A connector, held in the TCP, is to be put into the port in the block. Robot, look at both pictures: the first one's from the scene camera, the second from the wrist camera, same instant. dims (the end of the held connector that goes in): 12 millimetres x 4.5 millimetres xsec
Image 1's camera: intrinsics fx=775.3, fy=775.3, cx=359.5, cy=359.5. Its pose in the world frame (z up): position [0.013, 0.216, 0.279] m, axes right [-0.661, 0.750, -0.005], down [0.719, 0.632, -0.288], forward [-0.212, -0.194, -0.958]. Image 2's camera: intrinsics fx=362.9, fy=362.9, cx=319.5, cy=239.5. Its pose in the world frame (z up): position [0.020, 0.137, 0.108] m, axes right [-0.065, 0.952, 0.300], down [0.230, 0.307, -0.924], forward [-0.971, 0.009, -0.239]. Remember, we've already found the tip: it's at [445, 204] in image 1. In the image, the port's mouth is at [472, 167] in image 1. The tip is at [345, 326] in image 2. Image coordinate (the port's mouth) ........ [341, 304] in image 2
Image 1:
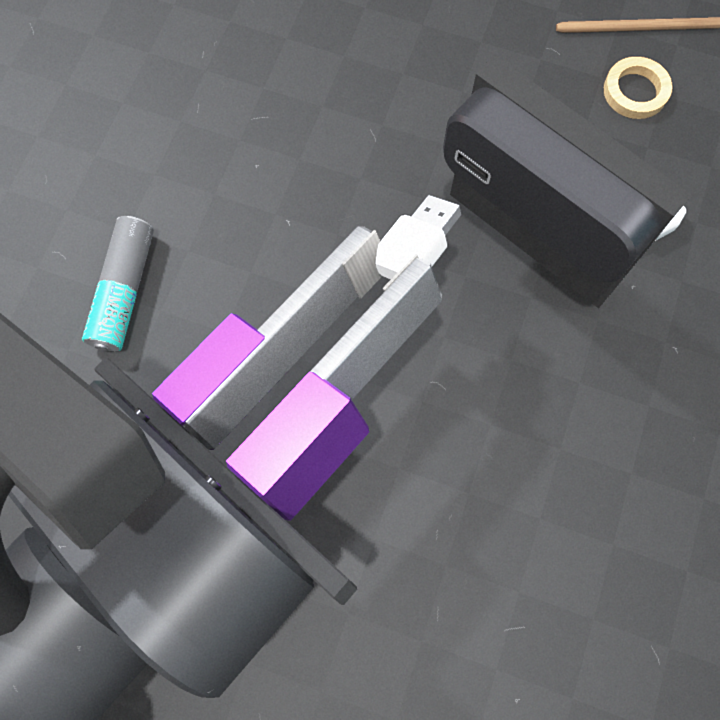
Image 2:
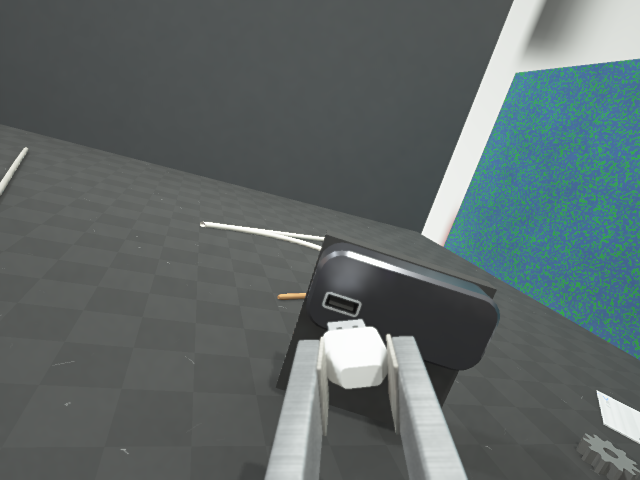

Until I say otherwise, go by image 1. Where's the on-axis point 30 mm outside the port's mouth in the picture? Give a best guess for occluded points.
[412, 230]

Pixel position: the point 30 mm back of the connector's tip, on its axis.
[392, 271]

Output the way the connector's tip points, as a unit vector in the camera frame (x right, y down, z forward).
[0.58, -0.75, 0.32]

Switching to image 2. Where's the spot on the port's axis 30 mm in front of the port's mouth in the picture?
[341, 344]

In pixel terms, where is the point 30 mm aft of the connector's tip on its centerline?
[360, 373]

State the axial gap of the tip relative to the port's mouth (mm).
15.9 mm

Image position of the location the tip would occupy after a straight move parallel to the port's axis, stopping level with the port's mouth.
[345, 307]

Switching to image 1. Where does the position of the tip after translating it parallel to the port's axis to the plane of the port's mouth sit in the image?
[476, 171]

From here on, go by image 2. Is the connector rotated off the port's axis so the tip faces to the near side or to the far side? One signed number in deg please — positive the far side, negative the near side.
3

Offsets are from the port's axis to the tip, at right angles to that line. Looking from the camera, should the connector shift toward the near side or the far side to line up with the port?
Near side

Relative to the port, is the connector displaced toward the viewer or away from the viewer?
Away from the viewer

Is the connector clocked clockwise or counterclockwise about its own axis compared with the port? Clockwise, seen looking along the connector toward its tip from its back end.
counterclockwise

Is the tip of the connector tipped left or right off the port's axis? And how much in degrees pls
left, 7°

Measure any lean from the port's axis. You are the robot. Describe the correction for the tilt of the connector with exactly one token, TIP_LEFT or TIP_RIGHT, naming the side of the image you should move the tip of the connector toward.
TIP_RIGHT

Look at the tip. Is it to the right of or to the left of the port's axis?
right

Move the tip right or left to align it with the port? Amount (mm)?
left, 1.3 mm

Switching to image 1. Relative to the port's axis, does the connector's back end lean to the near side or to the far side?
near side

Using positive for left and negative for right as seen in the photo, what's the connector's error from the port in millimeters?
-1.9 mm

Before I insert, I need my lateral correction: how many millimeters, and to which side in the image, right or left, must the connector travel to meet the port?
1.9 mm, left
